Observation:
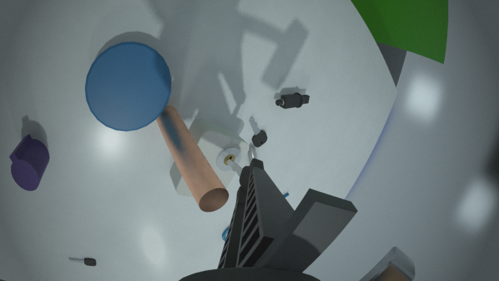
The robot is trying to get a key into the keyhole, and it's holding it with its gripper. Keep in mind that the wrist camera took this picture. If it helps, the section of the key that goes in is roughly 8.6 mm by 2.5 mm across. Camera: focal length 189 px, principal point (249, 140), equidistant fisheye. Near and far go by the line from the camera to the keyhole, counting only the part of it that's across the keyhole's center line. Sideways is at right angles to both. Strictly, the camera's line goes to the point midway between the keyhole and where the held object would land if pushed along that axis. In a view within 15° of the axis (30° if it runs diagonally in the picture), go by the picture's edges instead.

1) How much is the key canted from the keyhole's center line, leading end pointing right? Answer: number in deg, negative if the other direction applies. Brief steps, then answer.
Leading end at (227, 161)
30 mm back along its center line: (243, 174)
If it were straight, that would be at (241, 177)
The difference has a component of 3.3 px right
At about 1.01 px/mm, that's 3.3 / 1.01 = 3.3 mm
Its rear end leans asin(3.3 / 30) = 6° that way, so its leading end points left
=> -6
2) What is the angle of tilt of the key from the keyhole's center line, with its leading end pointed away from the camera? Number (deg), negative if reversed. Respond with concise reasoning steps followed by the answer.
Leading end at (227, 161)
30 mm back along its center line: (243, 174)
If it were straight, that would be at (241, 177)
The difference has a component of 1.3 px towards the camera
At about 0.64 px/mm, that's 1.3 / 0.64 = 2.0 mm
Its rear end leans asin(2.0 / 30) = 4° that way, so its leading end points away from the camera
=> +4
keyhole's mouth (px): (229, 159)
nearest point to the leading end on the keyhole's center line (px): (230, 160)
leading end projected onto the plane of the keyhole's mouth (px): (227, 160)
